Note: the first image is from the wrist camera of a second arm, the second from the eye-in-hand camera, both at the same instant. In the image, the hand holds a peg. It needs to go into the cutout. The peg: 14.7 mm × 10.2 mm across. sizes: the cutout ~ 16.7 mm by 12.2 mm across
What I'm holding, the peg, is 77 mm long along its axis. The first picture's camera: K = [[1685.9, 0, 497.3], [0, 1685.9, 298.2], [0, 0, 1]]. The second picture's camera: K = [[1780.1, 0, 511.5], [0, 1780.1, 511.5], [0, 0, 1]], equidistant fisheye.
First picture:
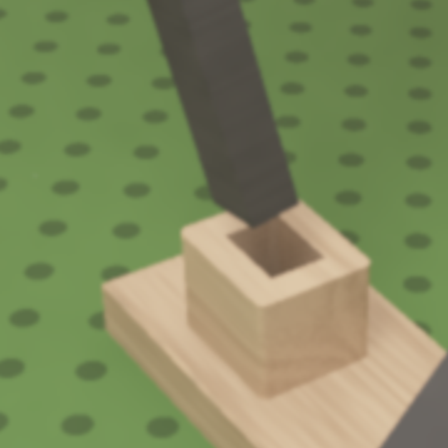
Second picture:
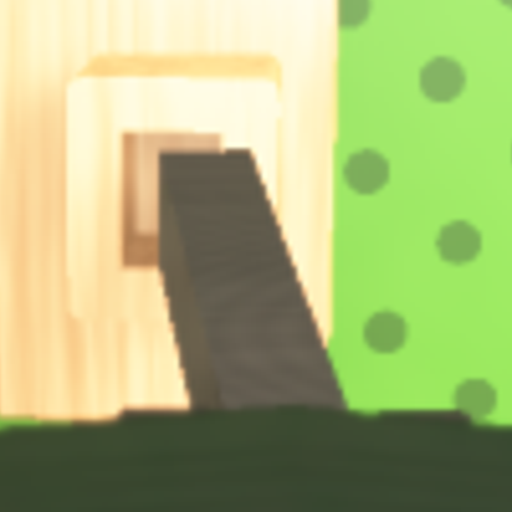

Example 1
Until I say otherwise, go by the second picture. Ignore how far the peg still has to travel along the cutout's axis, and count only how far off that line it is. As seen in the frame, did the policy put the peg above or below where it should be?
Above

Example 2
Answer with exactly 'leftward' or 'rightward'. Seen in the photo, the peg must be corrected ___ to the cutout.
leftward

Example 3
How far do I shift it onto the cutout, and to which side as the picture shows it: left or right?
4.8 mm to the left

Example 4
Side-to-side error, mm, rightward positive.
4.8 mm

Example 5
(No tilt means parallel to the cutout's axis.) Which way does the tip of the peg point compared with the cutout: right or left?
Left

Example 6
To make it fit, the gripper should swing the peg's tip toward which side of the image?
Right

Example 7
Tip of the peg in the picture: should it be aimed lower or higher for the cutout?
lower

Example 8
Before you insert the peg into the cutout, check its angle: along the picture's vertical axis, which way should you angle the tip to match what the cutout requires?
Down
